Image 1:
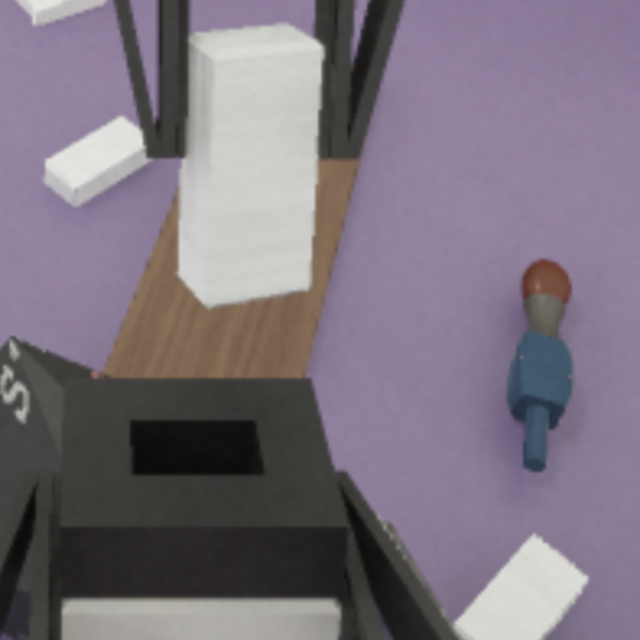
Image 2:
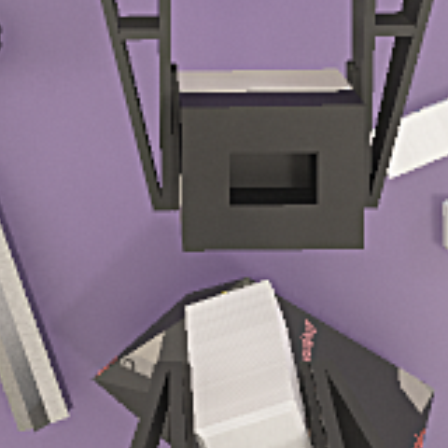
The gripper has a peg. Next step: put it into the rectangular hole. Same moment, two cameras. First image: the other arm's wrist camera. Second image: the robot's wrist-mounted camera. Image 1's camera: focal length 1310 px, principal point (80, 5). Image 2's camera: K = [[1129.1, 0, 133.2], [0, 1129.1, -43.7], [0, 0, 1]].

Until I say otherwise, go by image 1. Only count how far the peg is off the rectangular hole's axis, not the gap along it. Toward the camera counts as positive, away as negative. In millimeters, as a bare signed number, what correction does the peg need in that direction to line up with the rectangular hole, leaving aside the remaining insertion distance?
17.1
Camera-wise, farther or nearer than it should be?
Farther
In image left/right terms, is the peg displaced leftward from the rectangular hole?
No
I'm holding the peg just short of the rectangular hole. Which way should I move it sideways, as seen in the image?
Left.
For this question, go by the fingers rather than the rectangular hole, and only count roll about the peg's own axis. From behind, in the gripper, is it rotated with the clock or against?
against
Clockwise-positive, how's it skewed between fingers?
-19°
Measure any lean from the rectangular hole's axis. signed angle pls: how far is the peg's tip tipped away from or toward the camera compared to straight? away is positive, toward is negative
-6°
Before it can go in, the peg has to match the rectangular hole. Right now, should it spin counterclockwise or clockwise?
clockwise
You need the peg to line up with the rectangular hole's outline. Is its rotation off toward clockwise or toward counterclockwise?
It's off toward counterclockwise.
